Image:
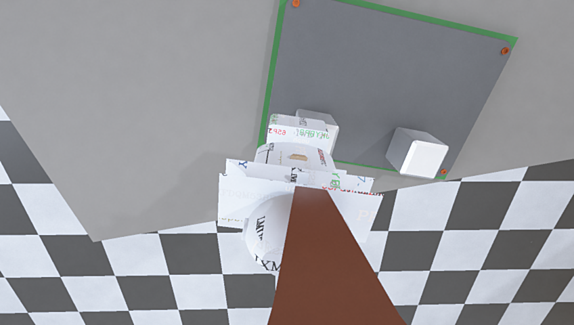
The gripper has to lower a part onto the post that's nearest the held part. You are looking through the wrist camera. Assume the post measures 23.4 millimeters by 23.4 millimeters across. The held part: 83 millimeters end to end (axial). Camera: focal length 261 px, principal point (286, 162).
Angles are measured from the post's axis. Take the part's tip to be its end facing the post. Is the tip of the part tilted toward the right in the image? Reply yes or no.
yes

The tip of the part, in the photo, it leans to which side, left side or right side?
right

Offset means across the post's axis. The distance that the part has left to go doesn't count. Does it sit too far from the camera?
No.

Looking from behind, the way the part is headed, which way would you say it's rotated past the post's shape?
Counterclockwise.

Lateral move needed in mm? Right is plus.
11.5 mm

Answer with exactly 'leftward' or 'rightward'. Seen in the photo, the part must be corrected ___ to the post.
rightward
